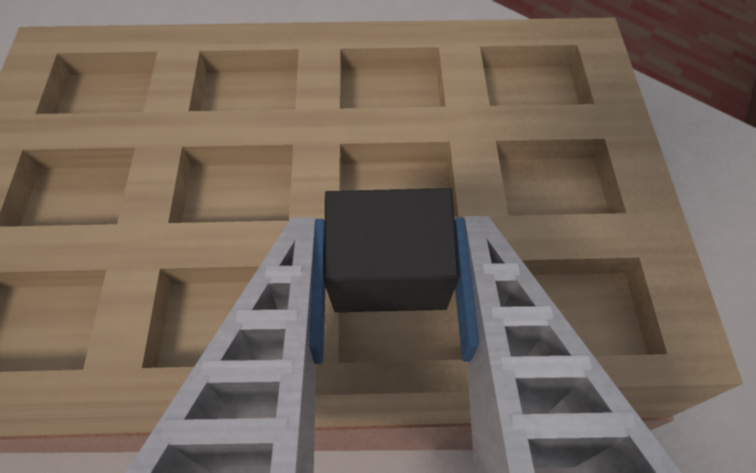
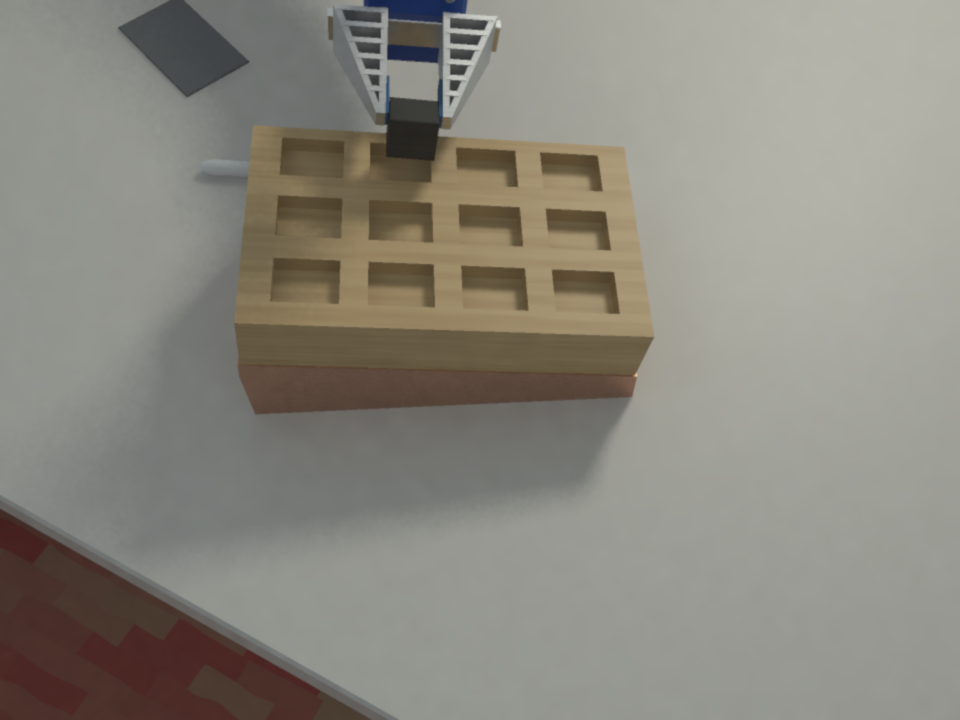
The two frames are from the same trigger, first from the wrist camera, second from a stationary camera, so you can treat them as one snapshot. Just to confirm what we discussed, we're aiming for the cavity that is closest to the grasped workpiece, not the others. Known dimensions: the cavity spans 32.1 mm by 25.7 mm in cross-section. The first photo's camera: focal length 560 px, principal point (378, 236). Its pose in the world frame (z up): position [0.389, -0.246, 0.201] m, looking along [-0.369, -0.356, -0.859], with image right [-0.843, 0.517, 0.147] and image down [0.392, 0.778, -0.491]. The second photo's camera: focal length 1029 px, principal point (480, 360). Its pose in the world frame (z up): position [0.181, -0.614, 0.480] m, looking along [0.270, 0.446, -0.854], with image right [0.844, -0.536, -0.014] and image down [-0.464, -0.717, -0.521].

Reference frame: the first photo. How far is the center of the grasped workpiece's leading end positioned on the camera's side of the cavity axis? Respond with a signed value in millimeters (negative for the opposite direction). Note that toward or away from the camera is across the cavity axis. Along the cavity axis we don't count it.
-2.7

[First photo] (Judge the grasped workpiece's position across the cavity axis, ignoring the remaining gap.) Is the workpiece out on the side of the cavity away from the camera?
Yes

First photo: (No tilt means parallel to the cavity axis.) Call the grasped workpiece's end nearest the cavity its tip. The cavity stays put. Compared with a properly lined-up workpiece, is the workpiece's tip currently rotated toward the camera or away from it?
The tip is rotated 8° away from the camera.

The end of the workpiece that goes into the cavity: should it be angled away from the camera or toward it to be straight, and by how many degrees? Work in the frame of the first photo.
Toward the camera, 8°

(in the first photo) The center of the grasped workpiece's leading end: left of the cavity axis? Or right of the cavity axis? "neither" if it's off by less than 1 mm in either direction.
left

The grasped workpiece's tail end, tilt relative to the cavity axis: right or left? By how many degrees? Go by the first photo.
left, 1°

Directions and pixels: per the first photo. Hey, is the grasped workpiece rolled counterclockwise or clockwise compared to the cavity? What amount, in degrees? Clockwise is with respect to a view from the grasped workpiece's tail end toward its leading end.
clockwise, 1°
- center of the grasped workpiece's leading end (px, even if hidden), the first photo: (389, 272)
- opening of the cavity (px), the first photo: (404, 309)
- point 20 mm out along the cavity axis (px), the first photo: (408, 274)
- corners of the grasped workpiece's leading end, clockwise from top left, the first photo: (337, 238), (439, 235), (444, 308), (336, 311)
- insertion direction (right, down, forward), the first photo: [-0.01, 0.49, 0.87]
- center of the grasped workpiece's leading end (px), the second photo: (409, 148)
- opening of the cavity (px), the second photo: (400, 162)
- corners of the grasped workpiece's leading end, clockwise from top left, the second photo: (386, 135), (432, 139), (433, 160), (386, 157)
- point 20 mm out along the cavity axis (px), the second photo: (403, 135)
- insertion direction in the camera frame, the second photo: [-0.13, 0.52, 0.84]
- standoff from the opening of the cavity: 14.6 mm
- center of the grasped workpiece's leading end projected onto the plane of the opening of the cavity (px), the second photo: (408, 167)
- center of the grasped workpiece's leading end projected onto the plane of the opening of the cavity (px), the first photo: (388, 298)

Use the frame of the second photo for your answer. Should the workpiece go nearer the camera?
No

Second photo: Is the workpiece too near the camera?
Yes

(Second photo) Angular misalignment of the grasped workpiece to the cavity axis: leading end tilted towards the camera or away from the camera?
towards

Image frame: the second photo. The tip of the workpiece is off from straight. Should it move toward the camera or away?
away
